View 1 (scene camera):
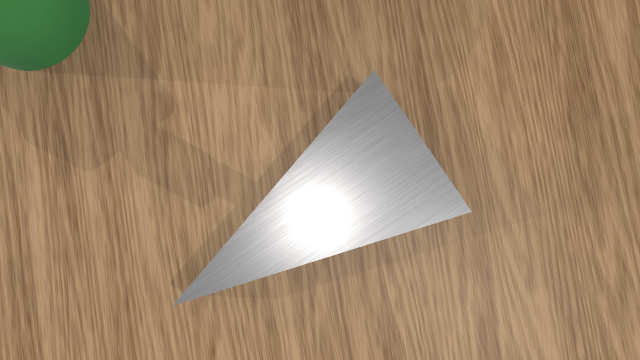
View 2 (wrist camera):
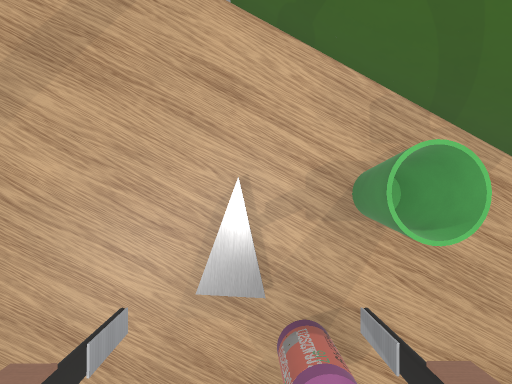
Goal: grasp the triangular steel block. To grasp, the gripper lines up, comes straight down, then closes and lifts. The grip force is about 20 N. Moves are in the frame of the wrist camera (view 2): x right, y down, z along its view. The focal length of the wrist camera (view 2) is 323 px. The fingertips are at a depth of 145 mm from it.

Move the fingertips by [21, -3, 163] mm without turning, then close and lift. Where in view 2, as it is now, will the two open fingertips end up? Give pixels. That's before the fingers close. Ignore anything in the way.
[218, 249] and [327, 249]

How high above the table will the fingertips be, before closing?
11 mm

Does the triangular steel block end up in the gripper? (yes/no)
no

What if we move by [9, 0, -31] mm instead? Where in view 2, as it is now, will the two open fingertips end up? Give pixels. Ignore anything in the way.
[118, 355] and [413, 354]

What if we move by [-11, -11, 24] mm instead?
[124, 281] and [324, 281]

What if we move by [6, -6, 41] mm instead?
[167, 280] and [348, 281]
